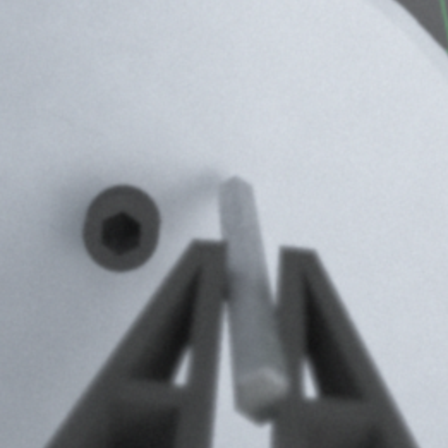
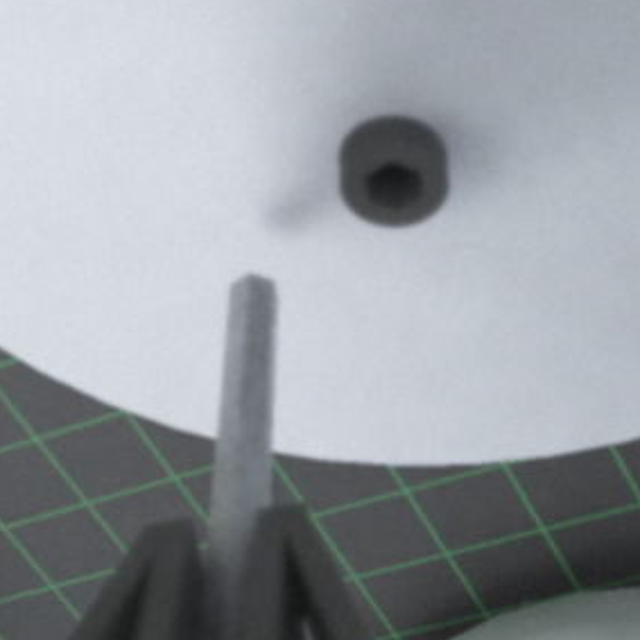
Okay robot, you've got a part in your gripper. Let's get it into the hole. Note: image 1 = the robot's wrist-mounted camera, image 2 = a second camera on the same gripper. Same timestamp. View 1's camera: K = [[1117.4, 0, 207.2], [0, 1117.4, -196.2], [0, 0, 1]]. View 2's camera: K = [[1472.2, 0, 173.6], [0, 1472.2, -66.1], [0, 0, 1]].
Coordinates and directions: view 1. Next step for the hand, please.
Move the part 10.5 mm left and 4.9 mm farther from the camera. Then push it straight in.
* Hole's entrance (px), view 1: (121, 233)
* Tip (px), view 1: (235, 193)
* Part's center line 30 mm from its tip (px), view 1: (253, 336)
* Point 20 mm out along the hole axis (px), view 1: (104, 324)
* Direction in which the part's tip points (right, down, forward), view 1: [-0.02, 0.04, 1.00]
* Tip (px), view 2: (254, 289)
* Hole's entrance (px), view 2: (394, 186)
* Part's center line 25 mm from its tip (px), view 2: (232, 622)
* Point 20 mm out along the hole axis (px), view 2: (407, 423)
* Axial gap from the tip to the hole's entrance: 2.8 mm
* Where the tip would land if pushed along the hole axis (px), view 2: (256, 261)
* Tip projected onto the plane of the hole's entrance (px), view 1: (234, 184)
